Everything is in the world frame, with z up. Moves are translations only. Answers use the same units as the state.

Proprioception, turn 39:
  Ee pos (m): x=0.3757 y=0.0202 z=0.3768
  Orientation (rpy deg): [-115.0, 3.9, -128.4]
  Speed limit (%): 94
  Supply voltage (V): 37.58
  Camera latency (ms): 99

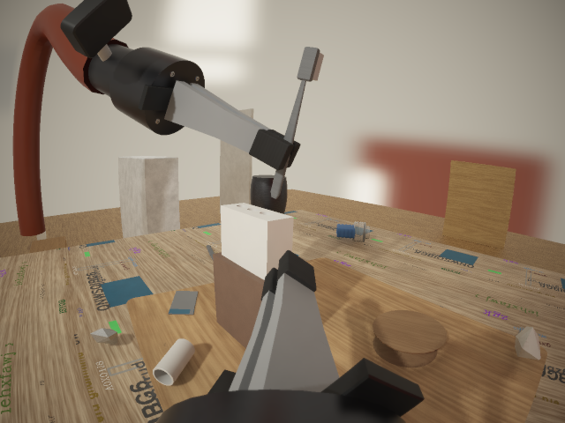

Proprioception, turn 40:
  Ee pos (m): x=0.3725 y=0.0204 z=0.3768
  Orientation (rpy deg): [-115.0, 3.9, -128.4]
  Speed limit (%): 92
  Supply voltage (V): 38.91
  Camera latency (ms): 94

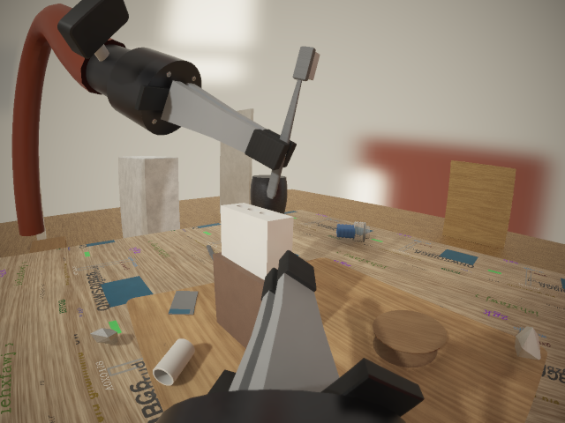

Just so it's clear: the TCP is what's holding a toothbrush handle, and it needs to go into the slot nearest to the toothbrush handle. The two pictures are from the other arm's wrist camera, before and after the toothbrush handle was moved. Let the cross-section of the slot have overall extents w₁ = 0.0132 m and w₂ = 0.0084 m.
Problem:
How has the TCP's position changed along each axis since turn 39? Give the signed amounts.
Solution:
x=-0.0032 y=0.0002 z=0.0000

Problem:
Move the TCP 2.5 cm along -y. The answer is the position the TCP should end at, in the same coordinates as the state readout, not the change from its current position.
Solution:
x=0.3725 y=-0.0046 z=0.3768
